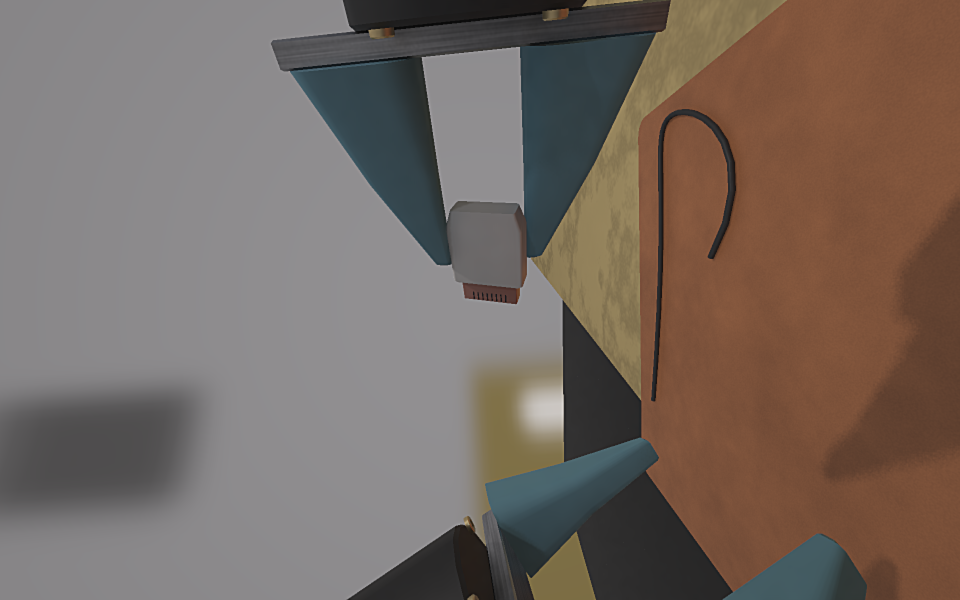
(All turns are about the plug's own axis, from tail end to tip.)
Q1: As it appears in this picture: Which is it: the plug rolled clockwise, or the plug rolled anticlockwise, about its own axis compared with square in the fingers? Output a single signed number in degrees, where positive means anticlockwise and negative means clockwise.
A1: -18.4
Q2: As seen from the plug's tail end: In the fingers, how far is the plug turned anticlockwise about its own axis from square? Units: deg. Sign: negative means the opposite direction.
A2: -18.4
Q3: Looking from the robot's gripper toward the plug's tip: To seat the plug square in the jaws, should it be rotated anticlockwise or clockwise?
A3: anticlockwise
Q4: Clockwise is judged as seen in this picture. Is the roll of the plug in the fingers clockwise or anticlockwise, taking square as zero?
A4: clockwise
